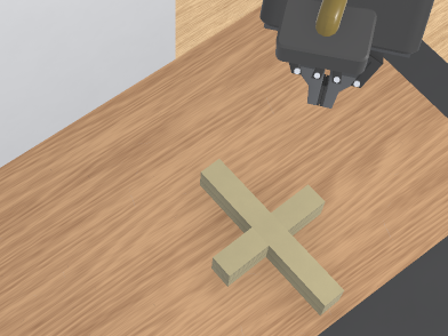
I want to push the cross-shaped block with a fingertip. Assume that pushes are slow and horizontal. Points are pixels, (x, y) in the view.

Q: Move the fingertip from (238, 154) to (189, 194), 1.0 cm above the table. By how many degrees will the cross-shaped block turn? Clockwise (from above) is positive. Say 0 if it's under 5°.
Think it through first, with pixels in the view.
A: In the view, it goes mostly left.
The center of mass is at (268, 234).
The push's line passes above the center of mass.
Pushing left, above the center of mass, turns it counterclockwise.
Answer: -28
